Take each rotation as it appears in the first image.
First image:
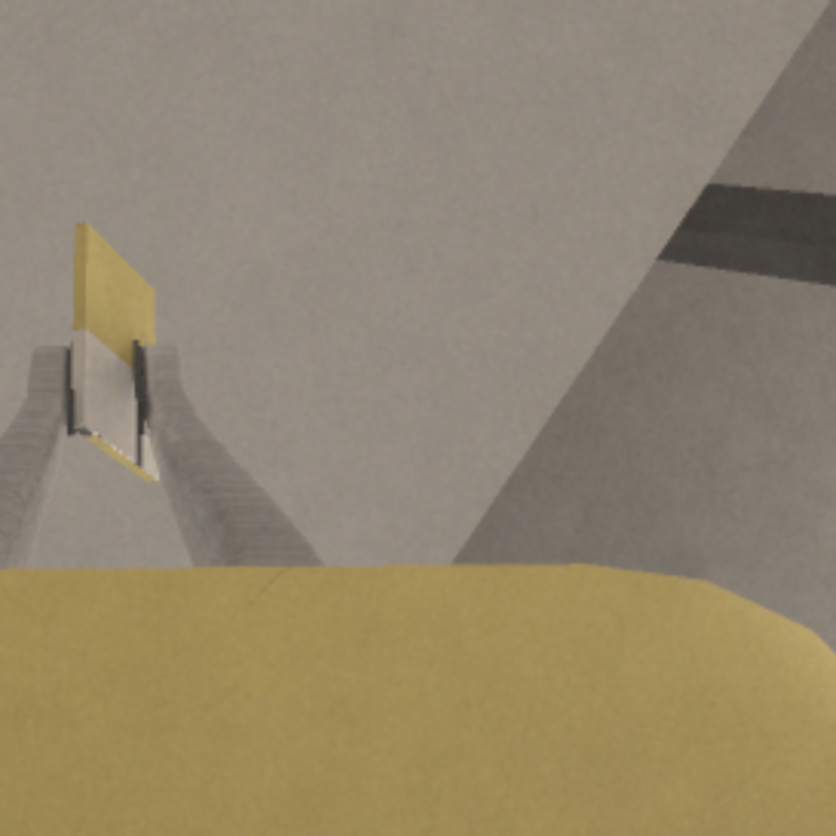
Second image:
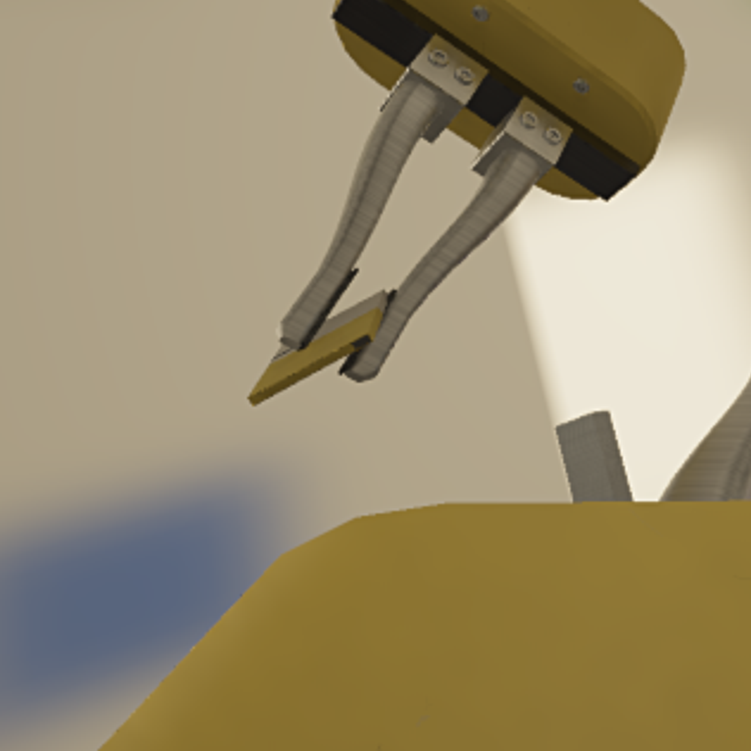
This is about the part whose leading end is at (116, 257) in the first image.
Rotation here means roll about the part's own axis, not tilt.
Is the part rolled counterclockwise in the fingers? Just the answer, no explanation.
Yes

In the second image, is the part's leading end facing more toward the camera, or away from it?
Toward

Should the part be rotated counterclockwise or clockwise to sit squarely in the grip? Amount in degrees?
Clockwise, 27 degrees
